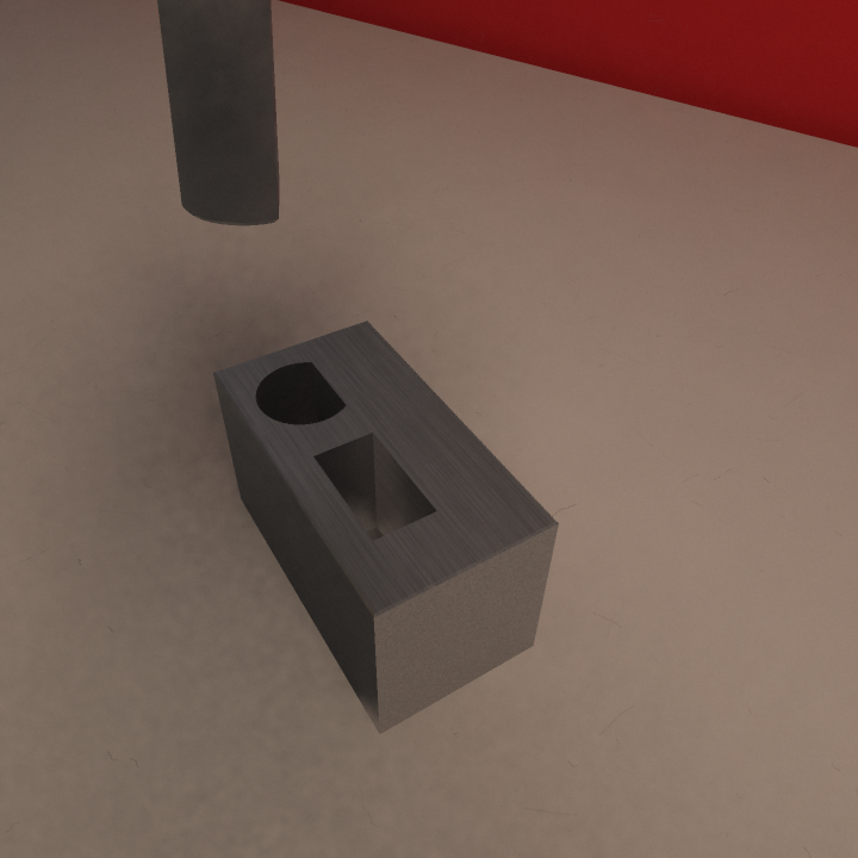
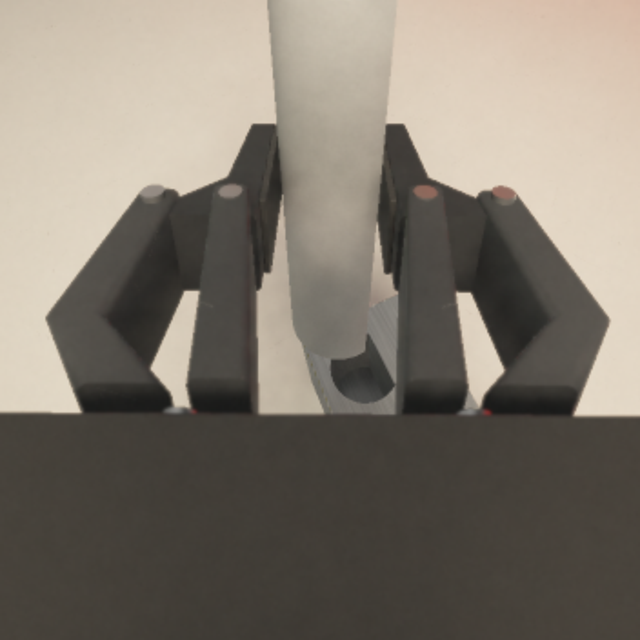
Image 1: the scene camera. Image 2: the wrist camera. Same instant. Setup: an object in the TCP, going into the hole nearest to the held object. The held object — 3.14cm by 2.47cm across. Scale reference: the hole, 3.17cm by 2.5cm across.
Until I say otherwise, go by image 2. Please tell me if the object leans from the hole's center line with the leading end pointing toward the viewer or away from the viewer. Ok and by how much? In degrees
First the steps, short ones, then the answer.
If it were straight, the object would be seen about 24° from end-on
It's seen about 32° from end-on
Its rear end leans 32 - 24 = 8° away from the viewer, so its leading end points toward the viewer
Answer: 8° toward
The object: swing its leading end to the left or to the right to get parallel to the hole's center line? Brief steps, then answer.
Leading end at (337, 318)
50 mm back along its center line: (339, 221)
If it were straight, that would be at (328, 242)
The difference has a component of 12.1 px to the right
At about 3.55 px/mm, that's 12.1 / 3.55 = 3.4 mm
Its rear end leans asin(3.4 / 50) = 4° that way, so its leading end points to the left
Answer: Right
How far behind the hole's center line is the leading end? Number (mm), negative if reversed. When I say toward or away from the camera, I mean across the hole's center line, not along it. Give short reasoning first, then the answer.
Image 2: leading end at (337, 318), hole at (364, 366)
Image 1: leading end at (244, 205), hole at (304, 392)
Let g be the gap along the axis, d the offset away from image 2's camera, and s the offset to the right in image 2
s ≈ -9.4 mm
In image 2 it looks 15.7 mm out along the axis: 0.32 g + 0.94 d + 0.05 s = 15.7
In image 1 it looks 50.1 mm out along the axis: 0.76 g + 0.65 d - 0.01 s = 50.1
Solving: g = 72.1 mm, d = -7.3 mm
Answer: -7.3
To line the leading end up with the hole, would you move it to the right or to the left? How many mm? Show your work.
Leading end at (337, 318), hole at (364, 366)
Gap along the axis ≈ 72.2 mm
Pushed straight in, it lands at (345, 385)
Its miss has a component of 20.5 px to the left
Scale that way ≈ 2.18 px/mm
Offset = 20.5 / 2.18 = 9.4 mm
Answer: 9.4 mm right
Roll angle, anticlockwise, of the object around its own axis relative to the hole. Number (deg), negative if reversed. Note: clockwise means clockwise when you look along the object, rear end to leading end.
-24
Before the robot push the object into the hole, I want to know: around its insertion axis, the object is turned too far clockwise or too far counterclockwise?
Too far clockwise
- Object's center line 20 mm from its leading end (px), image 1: (238, 126)
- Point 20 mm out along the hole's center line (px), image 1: (298, 344)
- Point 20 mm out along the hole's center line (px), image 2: (363, 350)
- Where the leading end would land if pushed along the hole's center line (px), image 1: (276, 410)
